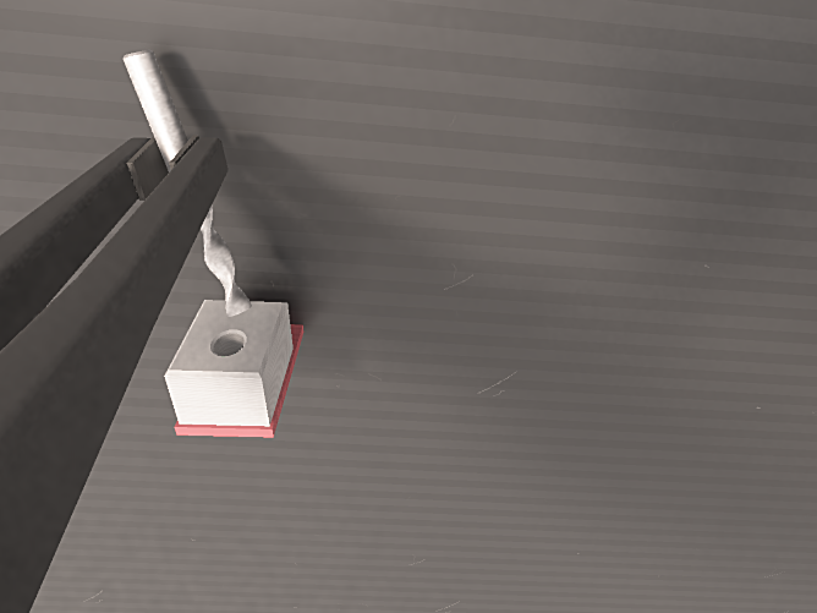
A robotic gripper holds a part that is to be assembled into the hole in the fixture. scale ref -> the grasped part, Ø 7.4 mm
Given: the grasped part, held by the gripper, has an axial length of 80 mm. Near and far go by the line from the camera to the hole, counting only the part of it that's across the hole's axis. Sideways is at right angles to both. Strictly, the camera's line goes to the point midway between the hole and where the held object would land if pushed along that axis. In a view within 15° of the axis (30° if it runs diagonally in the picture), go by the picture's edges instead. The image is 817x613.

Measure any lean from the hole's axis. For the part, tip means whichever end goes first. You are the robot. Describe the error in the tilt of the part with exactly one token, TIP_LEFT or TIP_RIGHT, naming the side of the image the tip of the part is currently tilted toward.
TIP_RIGHT

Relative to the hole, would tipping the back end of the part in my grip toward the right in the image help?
Yes

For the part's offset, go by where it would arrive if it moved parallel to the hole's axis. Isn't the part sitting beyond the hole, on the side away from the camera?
Yes

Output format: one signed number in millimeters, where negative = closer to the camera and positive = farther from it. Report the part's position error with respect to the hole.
2.4

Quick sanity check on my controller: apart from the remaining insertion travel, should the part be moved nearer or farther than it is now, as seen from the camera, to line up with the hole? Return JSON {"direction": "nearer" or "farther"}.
{"direction": "nearer"}

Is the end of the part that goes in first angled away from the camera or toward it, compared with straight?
toward

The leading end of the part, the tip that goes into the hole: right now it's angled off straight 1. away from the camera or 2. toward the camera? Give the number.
2

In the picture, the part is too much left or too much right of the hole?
Too much right

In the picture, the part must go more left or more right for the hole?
More left

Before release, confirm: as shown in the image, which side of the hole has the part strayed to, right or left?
Right
